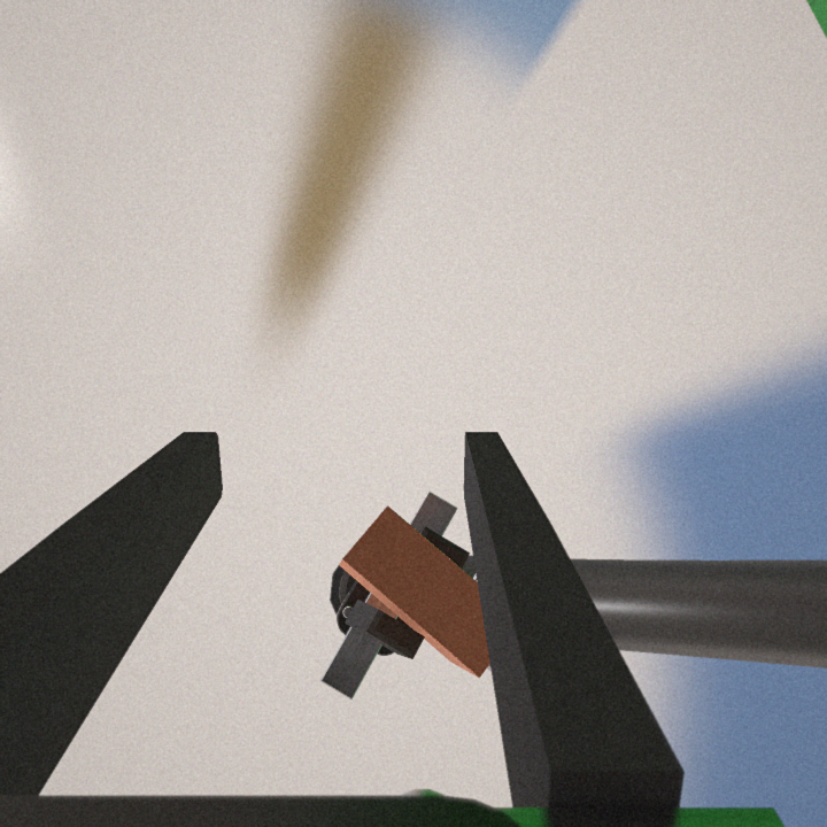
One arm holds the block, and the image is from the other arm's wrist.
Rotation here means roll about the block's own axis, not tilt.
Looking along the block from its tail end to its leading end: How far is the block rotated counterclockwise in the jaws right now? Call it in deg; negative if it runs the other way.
+10
